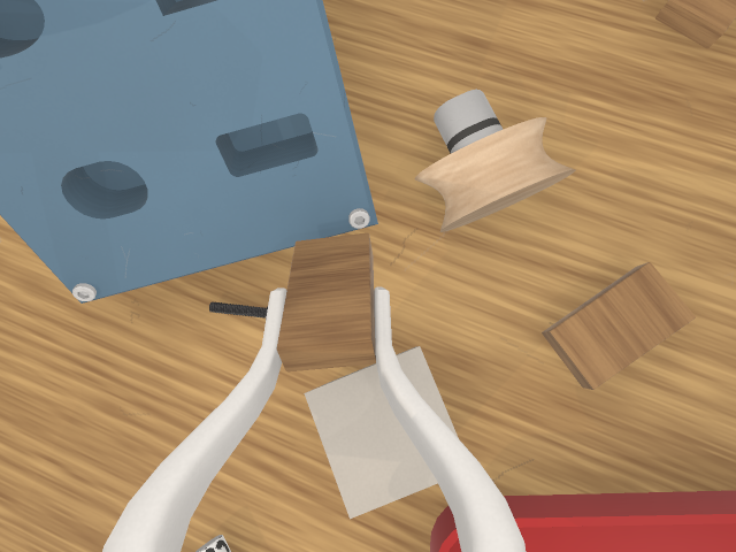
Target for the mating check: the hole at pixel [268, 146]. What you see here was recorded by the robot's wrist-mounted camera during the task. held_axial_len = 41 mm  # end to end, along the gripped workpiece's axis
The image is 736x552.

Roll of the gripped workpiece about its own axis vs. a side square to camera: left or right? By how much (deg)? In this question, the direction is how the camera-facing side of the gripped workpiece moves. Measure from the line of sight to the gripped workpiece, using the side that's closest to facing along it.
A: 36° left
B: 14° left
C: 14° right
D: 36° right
B
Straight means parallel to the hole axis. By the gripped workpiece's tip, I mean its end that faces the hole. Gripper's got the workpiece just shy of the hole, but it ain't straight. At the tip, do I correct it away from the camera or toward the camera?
Away
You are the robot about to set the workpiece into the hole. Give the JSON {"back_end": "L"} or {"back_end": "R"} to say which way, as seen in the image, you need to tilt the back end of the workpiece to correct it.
{"back_end": "R"}
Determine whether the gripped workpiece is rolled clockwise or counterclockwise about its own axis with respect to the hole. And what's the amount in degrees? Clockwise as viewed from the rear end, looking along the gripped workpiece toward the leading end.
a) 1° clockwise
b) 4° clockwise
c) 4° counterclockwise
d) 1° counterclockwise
b
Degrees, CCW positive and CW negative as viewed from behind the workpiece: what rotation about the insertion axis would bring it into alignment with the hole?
4°
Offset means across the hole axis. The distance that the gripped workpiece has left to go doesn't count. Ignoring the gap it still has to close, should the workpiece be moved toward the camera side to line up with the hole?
Yes
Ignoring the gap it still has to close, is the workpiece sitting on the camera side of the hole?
No
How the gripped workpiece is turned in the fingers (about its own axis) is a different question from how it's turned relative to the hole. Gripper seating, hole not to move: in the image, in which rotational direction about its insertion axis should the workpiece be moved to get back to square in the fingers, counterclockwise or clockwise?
Clockwise
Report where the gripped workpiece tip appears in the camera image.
[334, 249]
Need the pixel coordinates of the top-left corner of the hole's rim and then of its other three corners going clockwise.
[212, 137], [306, 111], [319, 154], [232, 178]
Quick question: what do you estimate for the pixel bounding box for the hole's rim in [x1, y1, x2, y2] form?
[212, 111, 319, 178]
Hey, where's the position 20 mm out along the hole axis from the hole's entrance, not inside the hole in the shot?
[266, 181]
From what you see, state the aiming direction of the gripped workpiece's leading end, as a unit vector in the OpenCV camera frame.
[-0.01, -0.67, 0.74]
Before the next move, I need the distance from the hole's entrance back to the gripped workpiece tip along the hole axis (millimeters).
8.9 mm
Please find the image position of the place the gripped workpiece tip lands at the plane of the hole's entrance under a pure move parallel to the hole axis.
[332, 232]
